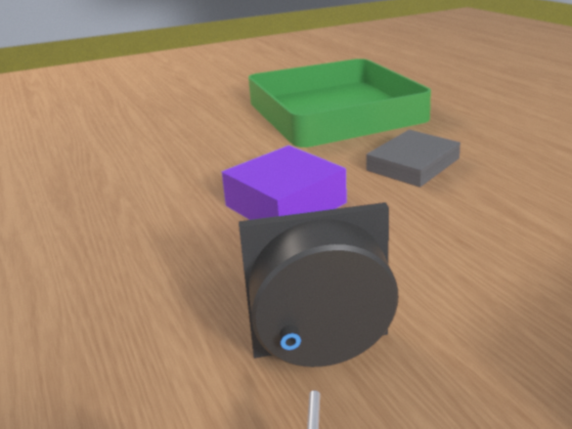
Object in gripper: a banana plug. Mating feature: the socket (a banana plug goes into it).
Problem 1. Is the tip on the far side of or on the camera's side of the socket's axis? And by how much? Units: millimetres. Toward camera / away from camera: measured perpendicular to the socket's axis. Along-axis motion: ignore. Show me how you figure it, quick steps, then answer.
Tip at [314, 392], socket at [290, 341]
Gap along the axis ≈ 25.6 mm
Pushed straight in, it lands at [304, 342]
Its miss has a component of 4.0 px away from the camera
Scale that way ≈ 1.94 px/mm
Offset = 4.0 / 1.94 = 2.1 mm
=> far side, 2.1 mm
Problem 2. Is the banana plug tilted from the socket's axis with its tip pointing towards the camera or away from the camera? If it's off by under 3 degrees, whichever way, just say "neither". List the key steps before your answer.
If it were straight, the banana plug would be seen about 47° from end-on
It's seen about 55° from end-on
Its tail end leans 55 - 47 = 8° away from the camera, so its tip points towards the camera
=> towards
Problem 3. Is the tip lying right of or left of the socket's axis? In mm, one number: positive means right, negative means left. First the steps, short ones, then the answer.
Tip at [314, 392], socket at [290, 341]
Gap along the axis ≈ 25.6 mm
Pushed straight in, it lands at [304, 342]
Its miss has a component of 13.2 px right
Scale that way ≈ 2.54 px/mm
Offset = 13.2 / 2.54 = 5.2 mm
=> 5.2
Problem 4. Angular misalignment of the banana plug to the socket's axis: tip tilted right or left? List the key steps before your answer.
Tip at [314, 392]
10 mm back along its center line: [313, 419]
If it were straight, that would be at [319, 415]
The difference has a component of 6.6 px left
At about 2.96 px/mm, that's 6.6 / 2.96 = 2.2 mm
Its tail end leans asin(2.2 / 10) = 13° that way, so its tip points right
=> right
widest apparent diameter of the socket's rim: 11 px
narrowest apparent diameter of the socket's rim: 9 px
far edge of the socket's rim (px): [291, 346]
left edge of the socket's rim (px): [285, 343]
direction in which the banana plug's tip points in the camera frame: [-0.01, -0.51, 0.86]
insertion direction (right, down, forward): [-0.22, -0.37, 0.90]
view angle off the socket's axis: 43 degrees
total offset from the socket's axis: 5.6 mm
